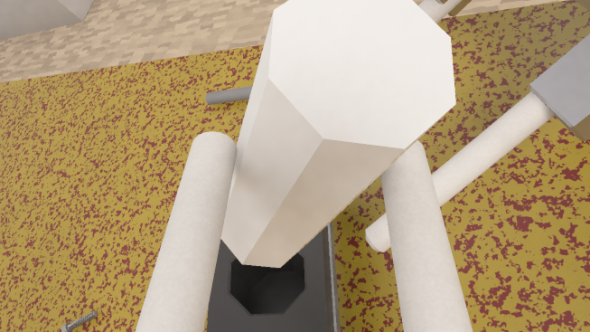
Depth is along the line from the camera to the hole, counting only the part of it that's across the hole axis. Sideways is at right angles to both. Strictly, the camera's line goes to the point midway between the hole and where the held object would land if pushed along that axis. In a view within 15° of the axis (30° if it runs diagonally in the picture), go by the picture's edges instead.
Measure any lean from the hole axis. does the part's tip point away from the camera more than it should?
yes
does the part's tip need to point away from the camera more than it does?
no
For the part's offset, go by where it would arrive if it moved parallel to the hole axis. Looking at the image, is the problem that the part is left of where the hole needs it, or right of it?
It's right of it.
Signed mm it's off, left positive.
-7.8 mm
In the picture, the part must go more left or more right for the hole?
More left
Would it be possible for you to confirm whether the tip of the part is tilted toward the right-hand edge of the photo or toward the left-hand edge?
It is tilted toward the left-hand edge.
